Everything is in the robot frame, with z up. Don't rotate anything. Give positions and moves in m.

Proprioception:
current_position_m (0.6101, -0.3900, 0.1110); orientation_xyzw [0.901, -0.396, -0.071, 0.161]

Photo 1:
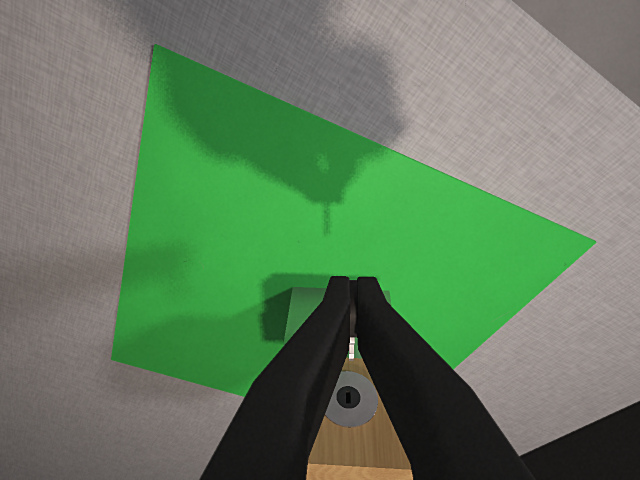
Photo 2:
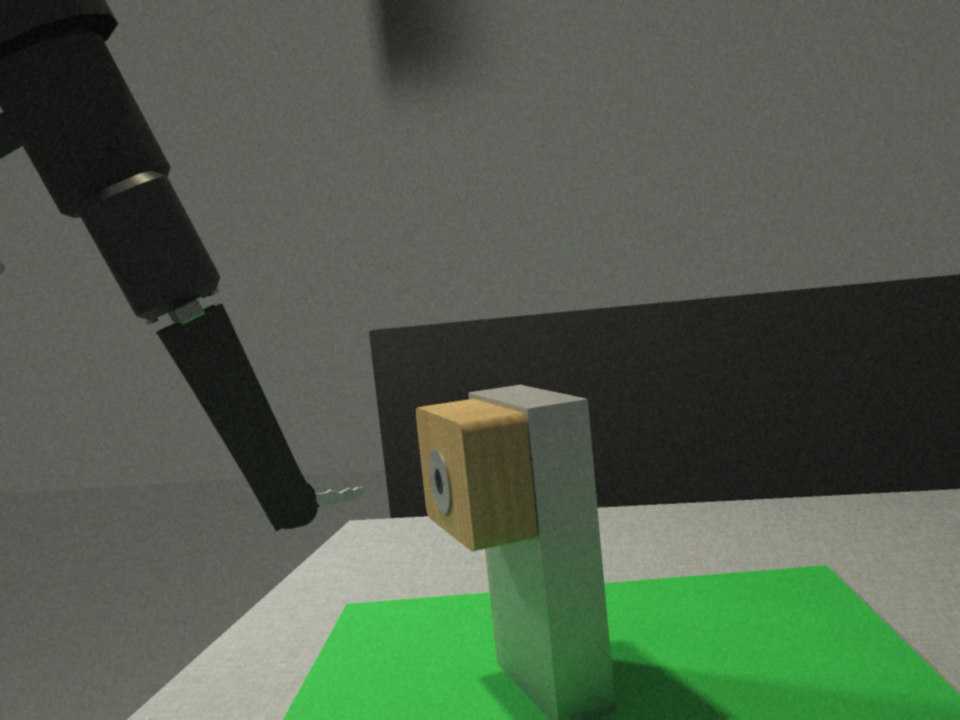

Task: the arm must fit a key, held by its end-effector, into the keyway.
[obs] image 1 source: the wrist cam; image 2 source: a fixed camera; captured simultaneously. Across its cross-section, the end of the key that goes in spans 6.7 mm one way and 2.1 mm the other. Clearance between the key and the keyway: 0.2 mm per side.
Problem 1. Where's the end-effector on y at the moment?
-0.3900
